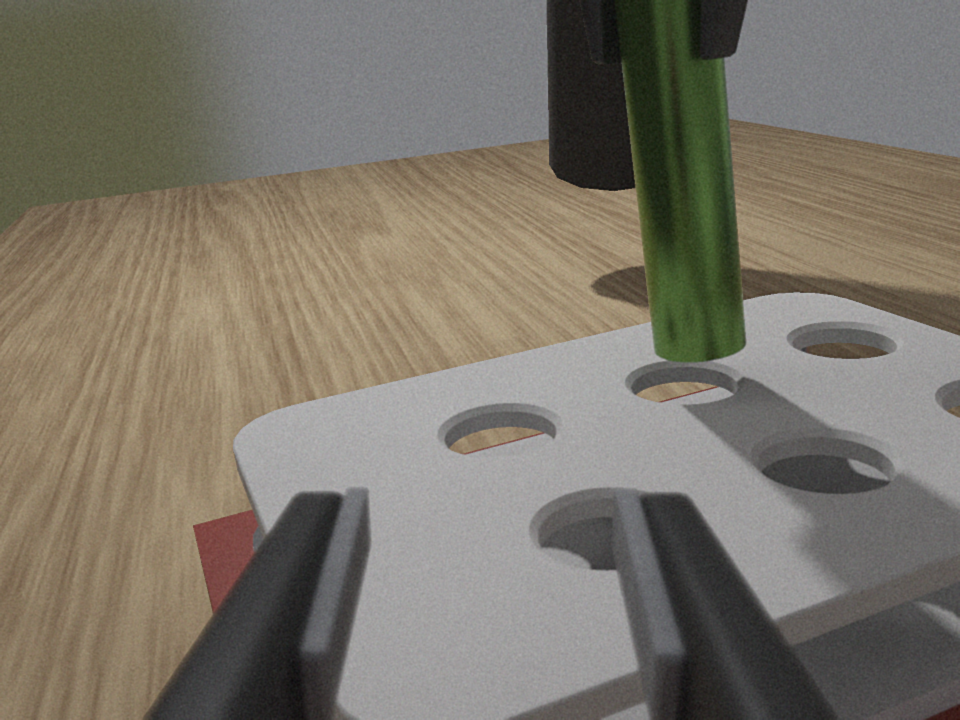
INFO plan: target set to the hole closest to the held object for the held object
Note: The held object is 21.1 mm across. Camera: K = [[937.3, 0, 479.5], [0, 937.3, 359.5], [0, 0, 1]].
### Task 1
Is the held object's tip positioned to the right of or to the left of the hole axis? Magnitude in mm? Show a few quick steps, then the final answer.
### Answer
Tip at [699, 345], hole at [683, 380]
Gap along the axis ≈ 8.6 mm
Pushed straight in, it lands at [700, 379]
Its miss has a component of 16.1 px to the right
Scale that way ≈ 4.32 px/mm
Offset = 16.1 / 4.32 = 3.7 mm
Answer: 3.7 mm right
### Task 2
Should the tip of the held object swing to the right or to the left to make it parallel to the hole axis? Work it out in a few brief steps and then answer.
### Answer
Tip at [699, 345]
50 mm back along its center line: [679, 129]
If it were straight, that would be at [697, 127]
The difference has a component of 18.6 px to the left
At about 4.76 px/mm, that's 18.6 / 4.76 = 3.9 mm
Its back end leans asin(3.9 / 50) = 4° that way, so its tip points to the right
Answer: left
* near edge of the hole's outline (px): [683, 401]
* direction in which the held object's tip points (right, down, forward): [0.17, 0.93, 0.33]
